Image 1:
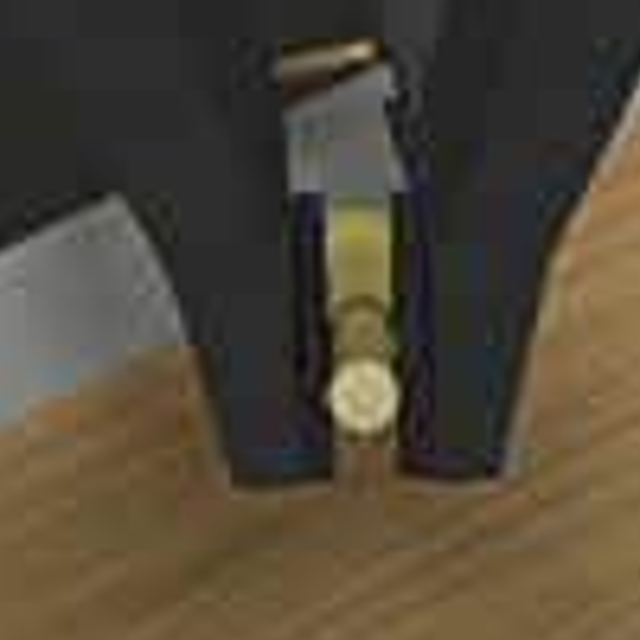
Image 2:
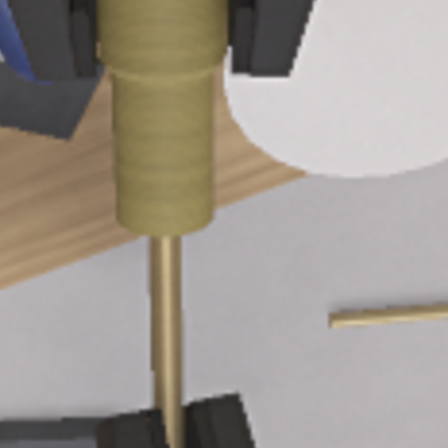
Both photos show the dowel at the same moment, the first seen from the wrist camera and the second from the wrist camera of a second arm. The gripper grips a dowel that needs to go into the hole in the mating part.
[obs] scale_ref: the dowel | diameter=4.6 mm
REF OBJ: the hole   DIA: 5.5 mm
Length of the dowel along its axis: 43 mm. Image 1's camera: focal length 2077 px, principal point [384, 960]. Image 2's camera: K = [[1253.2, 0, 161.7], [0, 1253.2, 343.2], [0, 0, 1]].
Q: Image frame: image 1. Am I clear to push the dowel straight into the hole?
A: Yes. It's lined up and straight, so guide it straight in.
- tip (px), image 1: [361, 334]
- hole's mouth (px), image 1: [361, 328]
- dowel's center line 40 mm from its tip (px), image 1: [364, 391]
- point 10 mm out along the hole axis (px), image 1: [361, 340]
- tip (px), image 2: [164, 231]
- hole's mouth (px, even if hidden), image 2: [165, 216]
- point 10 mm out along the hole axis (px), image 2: [166, 281]
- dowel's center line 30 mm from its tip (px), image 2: [168, 415]
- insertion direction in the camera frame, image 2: [-0.02, -0.86, -0.50]
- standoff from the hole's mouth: 2.4 mm
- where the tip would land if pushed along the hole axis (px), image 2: [164, 215]
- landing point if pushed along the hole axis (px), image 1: [361, 331]
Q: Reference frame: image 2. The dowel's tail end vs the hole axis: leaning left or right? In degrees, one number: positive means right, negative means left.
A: 0
